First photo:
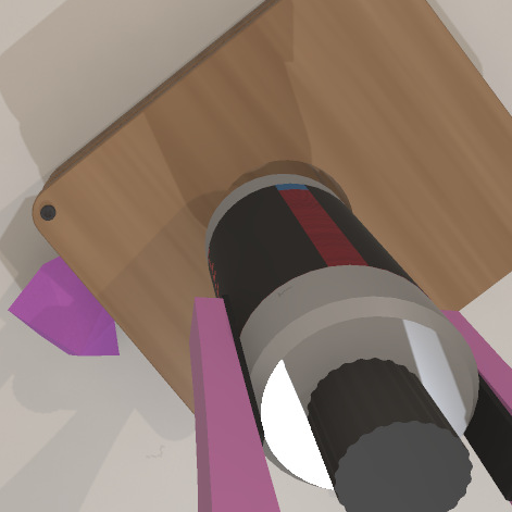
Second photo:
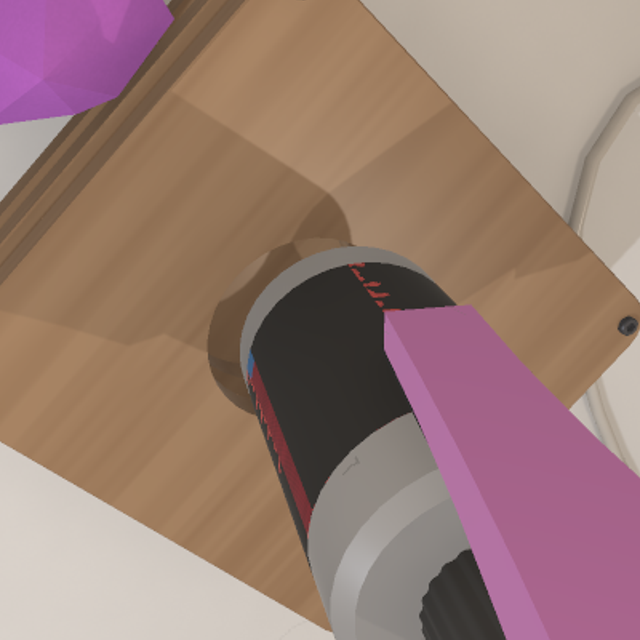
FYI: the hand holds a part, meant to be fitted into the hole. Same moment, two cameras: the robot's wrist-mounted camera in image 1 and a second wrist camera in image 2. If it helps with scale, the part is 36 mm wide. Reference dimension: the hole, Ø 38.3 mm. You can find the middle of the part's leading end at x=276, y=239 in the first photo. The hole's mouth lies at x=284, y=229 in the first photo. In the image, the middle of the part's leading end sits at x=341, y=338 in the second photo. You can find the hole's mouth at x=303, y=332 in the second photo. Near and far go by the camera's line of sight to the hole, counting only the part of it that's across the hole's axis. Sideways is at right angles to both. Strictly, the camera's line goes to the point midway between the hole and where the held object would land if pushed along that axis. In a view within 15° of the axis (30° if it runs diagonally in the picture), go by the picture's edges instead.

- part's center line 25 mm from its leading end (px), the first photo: x=306, y=296
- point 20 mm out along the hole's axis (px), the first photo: x=308, y=254
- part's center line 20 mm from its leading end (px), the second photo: x=383, y=406
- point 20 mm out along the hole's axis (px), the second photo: x=354, y=390
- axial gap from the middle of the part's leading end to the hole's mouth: 13.1 mm
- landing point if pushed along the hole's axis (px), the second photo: x=308, y=303
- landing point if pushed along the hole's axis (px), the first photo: x=263, y=224
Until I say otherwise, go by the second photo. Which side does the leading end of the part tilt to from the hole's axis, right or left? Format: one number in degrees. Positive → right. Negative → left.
7
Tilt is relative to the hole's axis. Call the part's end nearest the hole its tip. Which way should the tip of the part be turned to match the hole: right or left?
Left
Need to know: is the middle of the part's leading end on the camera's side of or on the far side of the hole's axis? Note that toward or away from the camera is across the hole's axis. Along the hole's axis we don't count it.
camera's side
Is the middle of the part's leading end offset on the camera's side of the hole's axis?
yes
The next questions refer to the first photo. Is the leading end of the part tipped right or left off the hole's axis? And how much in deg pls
1° right
